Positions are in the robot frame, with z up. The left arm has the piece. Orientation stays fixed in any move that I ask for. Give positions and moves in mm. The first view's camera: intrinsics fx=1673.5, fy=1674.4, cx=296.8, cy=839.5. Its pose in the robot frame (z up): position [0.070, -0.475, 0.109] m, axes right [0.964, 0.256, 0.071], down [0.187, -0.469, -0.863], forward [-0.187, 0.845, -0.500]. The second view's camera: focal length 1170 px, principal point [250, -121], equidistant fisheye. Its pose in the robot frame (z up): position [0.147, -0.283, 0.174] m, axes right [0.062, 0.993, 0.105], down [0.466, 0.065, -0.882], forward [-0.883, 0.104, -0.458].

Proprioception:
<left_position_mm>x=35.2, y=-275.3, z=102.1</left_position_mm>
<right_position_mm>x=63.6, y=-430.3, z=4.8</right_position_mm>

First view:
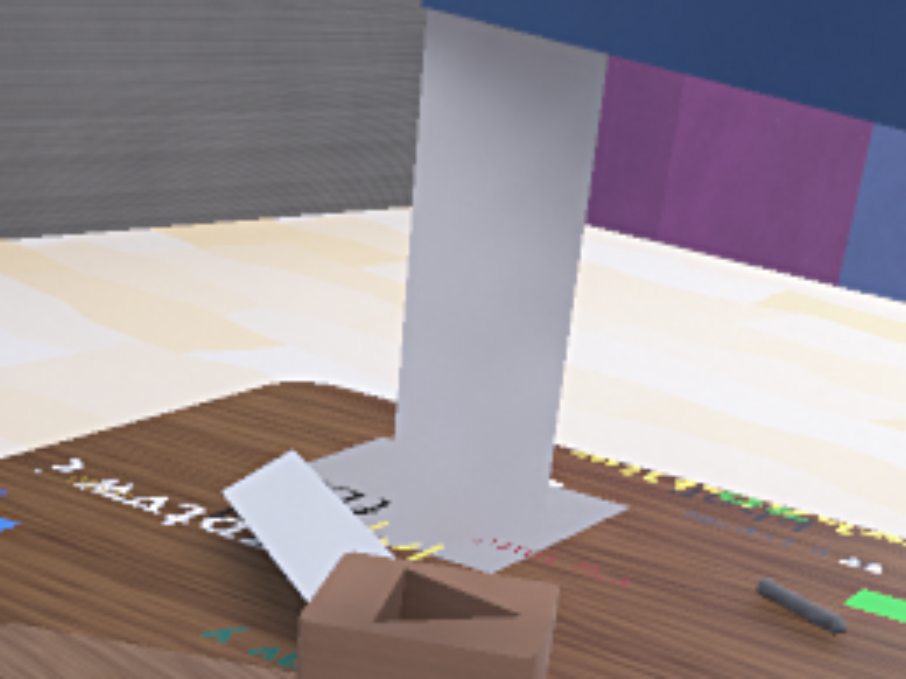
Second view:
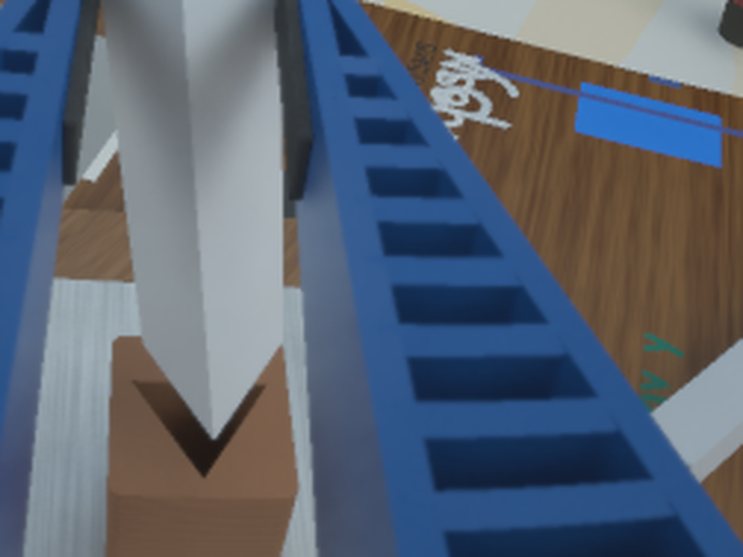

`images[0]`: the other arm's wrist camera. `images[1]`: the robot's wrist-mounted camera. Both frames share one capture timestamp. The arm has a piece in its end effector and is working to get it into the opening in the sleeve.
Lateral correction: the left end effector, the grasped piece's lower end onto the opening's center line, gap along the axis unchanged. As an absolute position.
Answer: x=34.5, y=-276.2, z=102.1
